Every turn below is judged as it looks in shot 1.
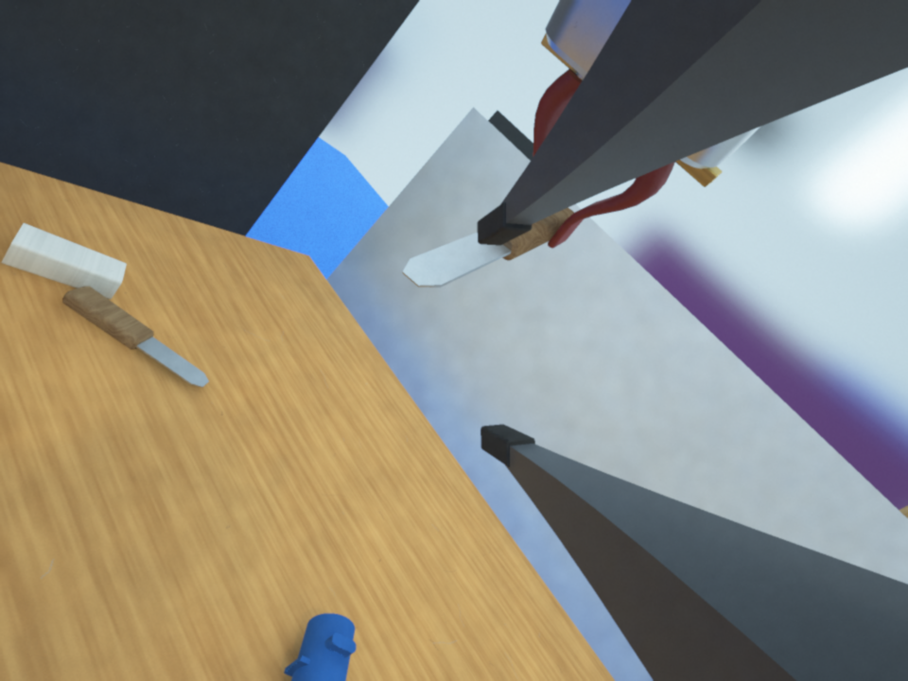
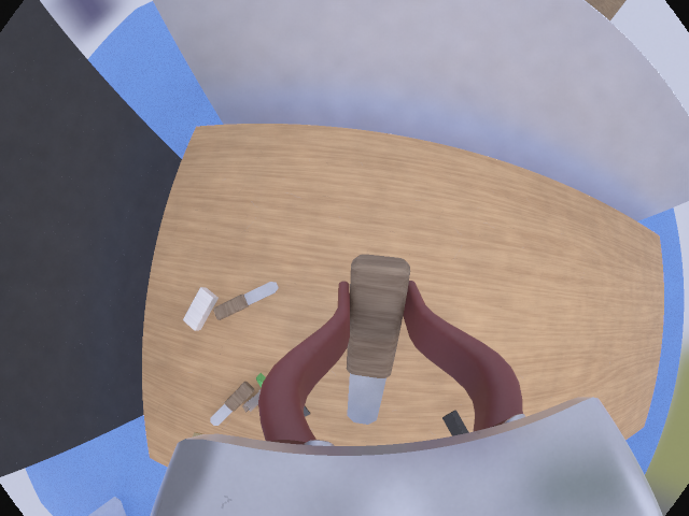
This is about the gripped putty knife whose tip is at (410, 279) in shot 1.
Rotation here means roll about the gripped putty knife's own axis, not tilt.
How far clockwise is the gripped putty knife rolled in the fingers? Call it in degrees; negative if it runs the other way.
-12
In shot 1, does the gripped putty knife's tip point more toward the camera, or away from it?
toward
